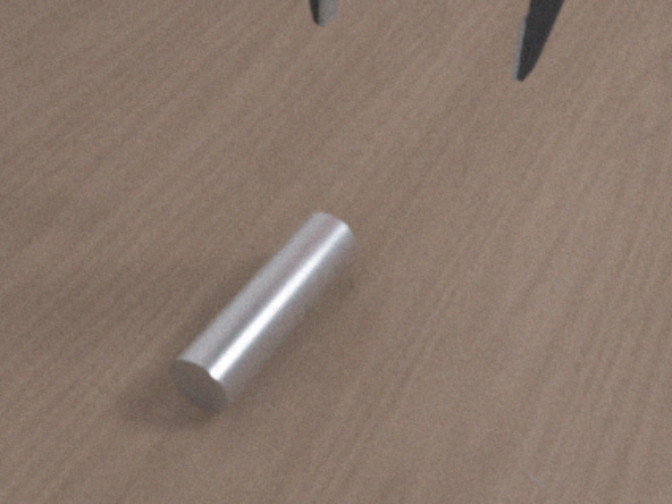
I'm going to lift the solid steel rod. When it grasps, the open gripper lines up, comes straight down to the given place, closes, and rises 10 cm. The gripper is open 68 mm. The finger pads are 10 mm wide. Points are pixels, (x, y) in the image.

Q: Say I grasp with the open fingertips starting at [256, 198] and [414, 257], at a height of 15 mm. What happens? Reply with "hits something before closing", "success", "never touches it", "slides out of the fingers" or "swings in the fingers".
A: slides out of the fingers
